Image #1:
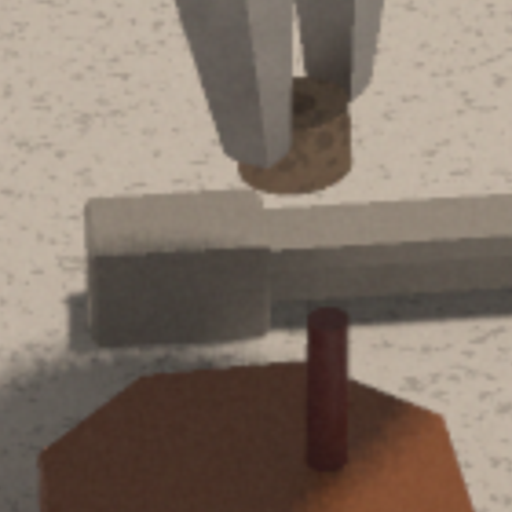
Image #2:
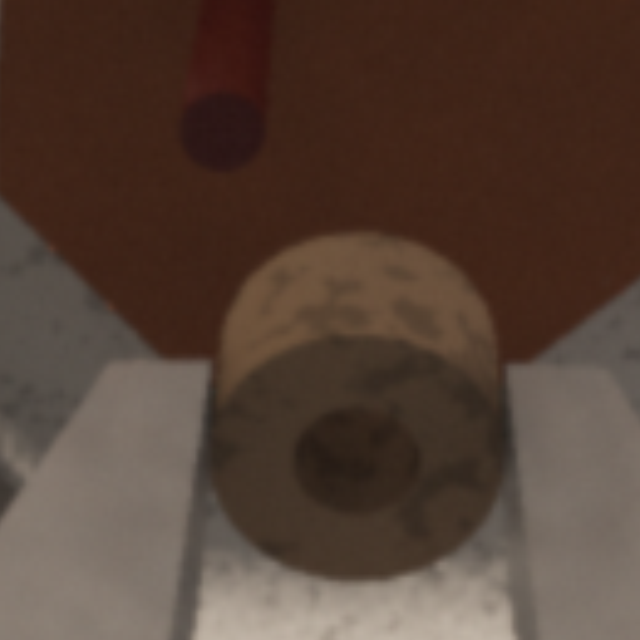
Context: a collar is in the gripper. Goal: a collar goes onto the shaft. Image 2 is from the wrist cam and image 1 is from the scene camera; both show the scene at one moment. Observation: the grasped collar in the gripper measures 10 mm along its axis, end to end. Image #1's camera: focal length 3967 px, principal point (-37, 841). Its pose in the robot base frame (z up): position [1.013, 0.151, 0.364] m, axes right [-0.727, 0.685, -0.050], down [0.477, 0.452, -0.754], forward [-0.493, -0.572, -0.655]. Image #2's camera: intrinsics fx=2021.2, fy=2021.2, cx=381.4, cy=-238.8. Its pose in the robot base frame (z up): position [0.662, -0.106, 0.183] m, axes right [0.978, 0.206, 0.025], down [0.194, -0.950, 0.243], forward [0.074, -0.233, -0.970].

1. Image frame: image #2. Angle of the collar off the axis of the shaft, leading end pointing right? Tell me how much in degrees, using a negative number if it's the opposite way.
1.1

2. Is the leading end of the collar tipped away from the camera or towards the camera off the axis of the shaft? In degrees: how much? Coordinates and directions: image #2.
Towards, 4.5°

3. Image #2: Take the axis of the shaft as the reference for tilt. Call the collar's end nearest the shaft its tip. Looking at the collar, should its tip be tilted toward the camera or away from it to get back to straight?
away
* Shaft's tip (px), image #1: (328, 318)
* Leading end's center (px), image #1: (295, 168)
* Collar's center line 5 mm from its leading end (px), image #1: (293, 135)
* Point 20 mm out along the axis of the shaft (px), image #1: (329, 196)
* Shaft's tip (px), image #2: (222, 132)
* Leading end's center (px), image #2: (358, 349)
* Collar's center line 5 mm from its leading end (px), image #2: (357, 404)
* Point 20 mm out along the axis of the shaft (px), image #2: (205, 271)
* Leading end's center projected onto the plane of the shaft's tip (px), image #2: (352, 130)
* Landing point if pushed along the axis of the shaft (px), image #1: (294, 350)
